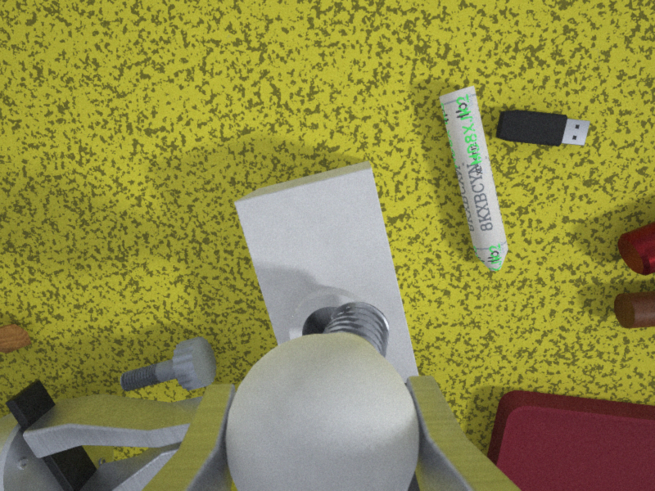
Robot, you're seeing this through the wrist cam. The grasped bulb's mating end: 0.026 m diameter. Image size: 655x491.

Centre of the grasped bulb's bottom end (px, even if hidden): (359, 327)
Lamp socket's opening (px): (332, 334)
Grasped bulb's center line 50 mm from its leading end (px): (329, 410)
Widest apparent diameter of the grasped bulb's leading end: 57 px
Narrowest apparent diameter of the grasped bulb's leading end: 48 px
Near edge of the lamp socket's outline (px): (333, 306)
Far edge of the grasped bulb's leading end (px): (358, 351)
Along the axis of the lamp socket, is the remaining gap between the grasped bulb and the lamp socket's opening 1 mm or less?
No
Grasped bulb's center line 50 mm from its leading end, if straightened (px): (360, 400)
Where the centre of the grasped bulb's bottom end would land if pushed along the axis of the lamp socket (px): (359, 314)
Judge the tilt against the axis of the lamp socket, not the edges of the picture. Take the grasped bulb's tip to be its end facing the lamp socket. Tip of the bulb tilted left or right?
Right
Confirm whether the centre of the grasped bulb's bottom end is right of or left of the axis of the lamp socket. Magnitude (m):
Right, 0.0117 m
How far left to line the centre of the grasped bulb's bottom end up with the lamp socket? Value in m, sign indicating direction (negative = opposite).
0.0117
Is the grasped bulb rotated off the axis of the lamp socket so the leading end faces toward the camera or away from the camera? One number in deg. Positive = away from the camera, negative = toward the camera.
-6
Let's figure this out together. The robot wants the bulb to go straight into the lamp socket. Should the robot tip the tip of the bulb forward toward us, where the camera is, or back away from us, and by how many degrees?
Back away from us, 6 degrees.
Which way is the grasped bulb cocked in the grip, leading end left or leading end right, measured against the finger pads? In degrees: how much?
Right, 17°
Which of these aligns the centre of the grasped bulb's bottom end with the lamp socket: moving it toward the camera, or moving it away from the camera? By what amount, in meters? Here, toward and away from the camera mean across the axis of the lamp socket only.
Away, 0.0107 m
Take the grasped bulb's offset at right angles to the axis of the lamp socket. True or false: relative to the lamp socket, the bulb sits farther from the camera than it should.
False
